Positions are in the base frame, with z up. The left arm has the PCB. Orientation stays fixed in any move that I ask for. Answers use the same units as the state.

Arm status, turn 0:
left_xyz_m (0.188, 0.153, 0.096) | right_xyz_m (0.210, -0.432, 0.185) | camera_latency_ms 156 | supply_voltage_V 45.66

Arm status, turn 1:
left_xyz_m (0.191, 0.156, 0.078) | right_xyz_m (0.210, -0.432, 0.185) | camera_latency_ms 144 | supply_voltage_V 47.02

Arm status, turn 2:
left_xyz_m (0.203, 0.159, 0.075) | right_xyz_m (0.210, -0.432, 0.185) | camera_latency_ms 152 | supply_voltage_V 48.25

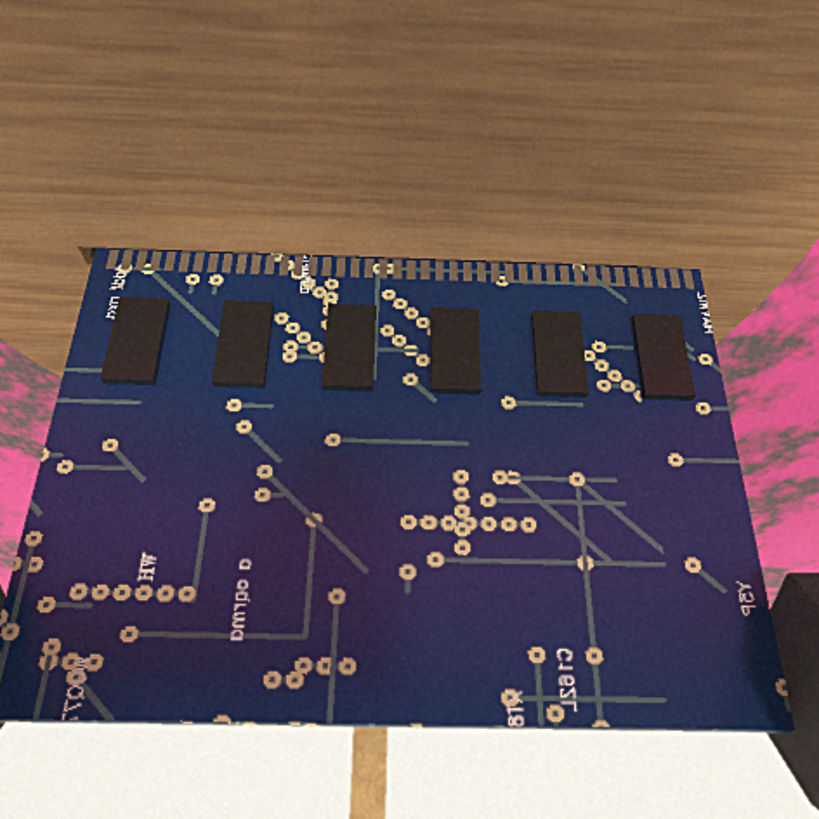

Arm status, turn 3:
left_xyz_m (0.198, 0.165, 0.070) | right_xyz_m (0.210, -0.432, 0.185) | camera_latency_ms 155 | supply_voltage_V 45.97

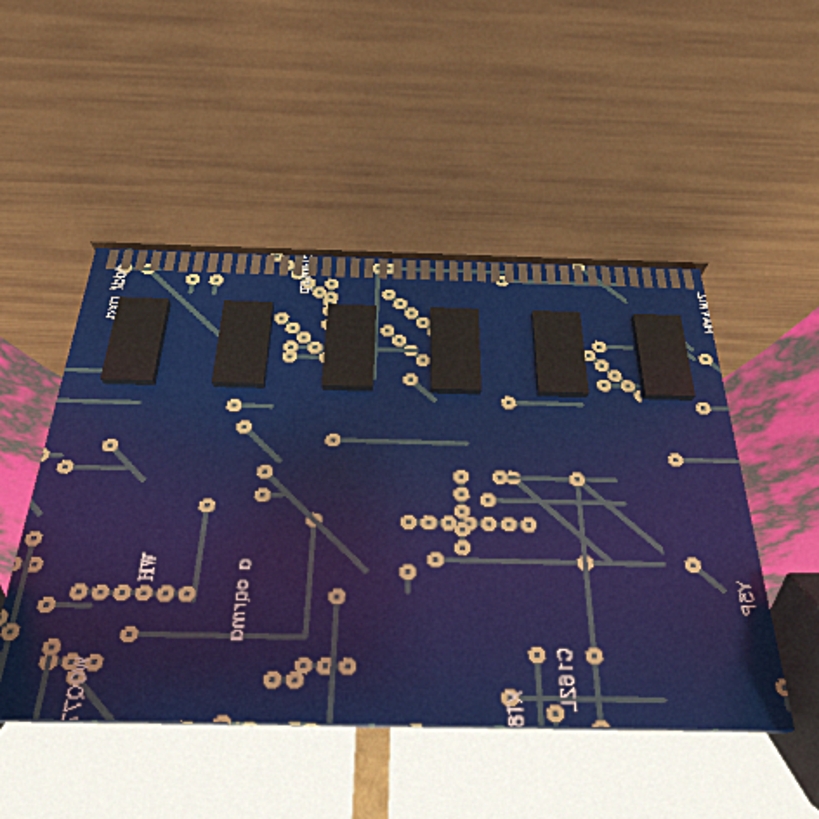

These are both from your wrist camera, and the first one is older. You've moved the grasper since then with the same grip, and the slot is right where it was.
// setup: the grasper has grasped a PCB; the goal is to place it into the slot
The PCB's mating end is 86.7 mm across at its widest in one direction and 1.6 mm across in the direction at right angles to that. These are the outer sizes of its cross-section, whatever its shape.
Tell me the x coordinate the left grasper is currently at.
0.198 m
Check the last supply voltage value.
45.97 V
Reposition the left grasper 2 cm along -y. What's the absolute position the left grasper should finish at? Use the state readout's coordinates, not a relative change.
(0.198, 0.145, 0.070)
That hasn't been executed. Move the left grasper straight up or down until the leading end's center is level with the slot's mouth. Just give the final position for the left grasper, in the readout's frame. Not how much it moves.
(0.198, 0.165, 0.070)
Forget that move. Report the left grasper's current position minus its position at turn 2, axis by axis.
(-0.005, 0.006, -0.005)
